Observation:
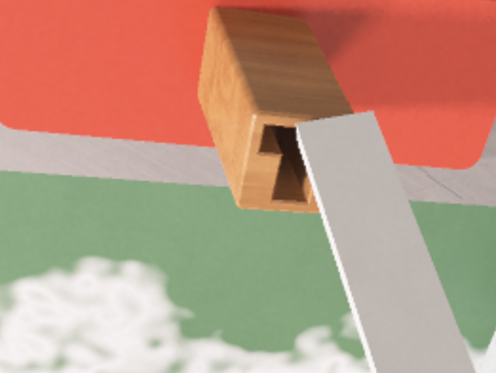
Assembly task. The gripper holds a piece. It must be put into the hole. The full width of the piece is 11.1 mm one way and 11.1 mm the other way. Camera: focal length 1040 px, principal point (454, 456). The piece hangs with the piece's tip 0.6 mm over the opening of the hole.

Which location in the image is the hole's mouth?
(298, 166)
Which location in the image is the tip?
(336, 145)
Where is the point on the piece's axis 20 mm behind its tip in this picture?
(368, 238)
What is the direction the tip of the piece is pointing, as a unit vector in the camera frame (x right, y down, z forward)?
[-0.28, -0.79, 0.54]
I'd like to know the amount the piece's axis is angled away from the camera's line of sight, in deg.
39.3
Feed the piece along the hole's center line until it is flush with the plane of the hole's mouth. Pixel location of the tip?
(335, 143)
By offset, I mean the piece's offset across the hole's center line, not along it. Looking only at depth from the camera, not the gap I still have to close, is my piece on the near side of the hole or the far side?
It's on the near side.
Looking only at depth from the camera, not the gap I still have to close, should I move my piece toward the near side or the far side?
Toward the far side.
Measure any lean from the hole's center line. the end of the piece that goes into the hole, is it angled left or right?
right
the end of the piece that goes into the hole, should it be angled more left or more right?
left
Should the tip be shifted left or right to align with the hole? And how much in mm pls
6.3 mm left
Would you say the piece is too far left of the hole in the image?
No
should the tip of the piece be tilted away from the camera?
yes
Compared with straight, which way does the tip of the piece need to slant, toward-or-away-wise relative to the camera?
Away from the camera
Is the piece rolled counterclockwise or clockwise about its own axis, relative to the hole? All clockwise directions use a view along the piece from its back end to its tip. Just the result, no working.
counterclockwise
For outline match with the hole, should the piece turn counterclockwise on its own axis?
no
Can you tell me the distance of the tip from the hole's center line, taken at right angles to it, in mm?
6.4
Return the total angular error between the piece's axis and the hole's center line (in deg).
5.4
